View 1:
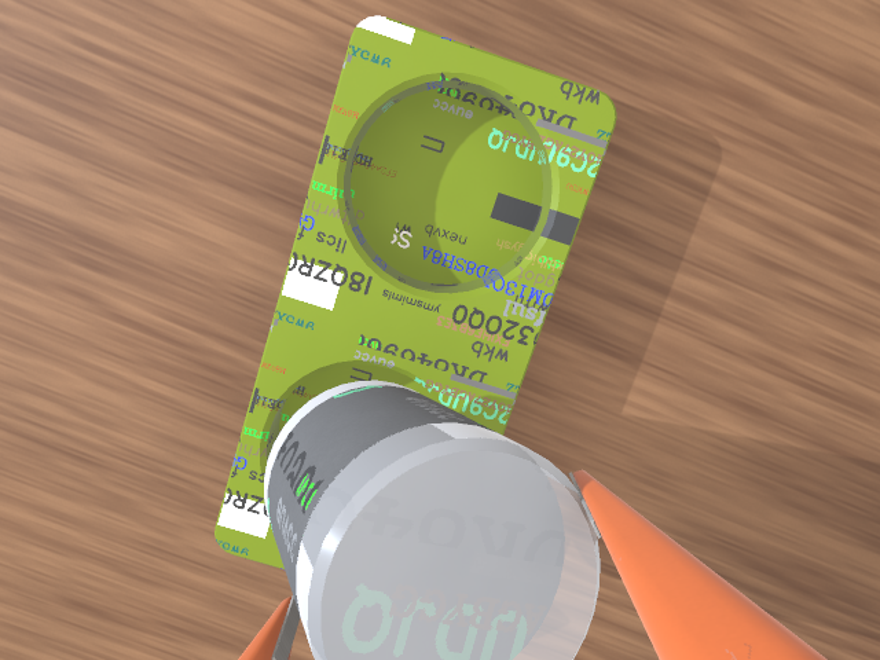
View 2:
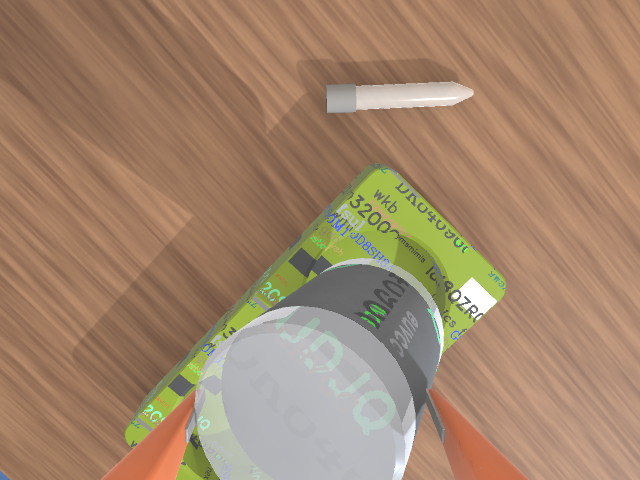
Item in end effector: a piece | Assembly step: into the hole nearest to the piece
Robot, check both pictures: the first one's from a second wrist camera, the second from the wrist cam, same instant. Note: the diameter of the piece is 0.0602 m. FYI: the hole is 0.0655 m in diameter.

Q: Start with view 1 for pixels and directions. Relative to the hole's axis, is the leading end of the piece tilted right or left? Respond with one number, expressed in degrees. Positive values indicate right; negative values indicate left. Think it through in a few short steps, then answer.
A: Leading end at [365, 478]
50 mm back along its center line: [415, 536]
If it were straight, that would be at [345, 568]
The difference has a component of 61.1 px right
At about 4.3 px/mm, that's 61.1 / 4.3 = 14.2 mm
Its rear end leans asin(14.2 / 50) = 16° that way, so its leading end points left
Answer: -16
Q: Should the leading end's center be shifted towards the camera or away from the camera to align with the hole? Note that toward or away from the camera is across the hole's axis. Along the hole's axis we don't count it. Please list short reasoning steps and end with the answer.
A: View 1: leading end at [365, 478], hole at [362, 459]
View 2: leading end at [369, 328], hole at [375, 301]
Let g be the gap along the axis, d the offset away from view 1's camera, and s the offset to the right in view 1
s ≈ 2.4 mm
In view 1 it looks 5.2 mm out along the axis: 0.4 g + 0.92 d - 0.01 s = 5.2
In view 2 it looks 9.8 mm out along the axis: 0.34 g - 0.48 d - 0.81 s = 9.8
Solving: g = 26.4 mm, d = -5.8 mm
Answer: away
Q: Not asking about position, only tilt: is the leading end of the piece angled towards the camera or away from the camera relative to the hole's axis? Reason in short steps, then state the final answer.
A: Leading end at [365, 478]
50 mm back along its center line: [415, 536]
If it were straight, that would be at [345, 568]
The difference has a component of 40.0 px towards the camera
At about 3.92 px/mm, that's 40.0 / 3.92 = 10.2 mm
Its rear end leans asin(10.2 / 50) = 12° that way, so its leading end points away from the camera
Answer: away
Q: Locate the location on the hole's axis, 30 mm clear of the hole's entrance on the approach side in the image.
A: [352, 499]
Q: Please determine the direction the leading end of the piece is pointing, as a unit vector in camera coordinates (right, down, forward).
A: [-0.32, -0.08, 0.94]
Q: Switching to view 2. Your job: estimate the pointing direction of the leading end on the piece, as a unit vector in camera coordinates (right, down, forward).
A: [0.35, -0.18, 0.92]
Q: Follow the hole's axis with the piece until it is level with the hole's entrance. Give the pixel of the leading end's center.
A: [363, 307]
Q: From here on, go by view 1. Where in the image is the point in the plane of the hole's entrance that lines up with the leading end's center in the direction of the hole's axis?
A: [372, 446]
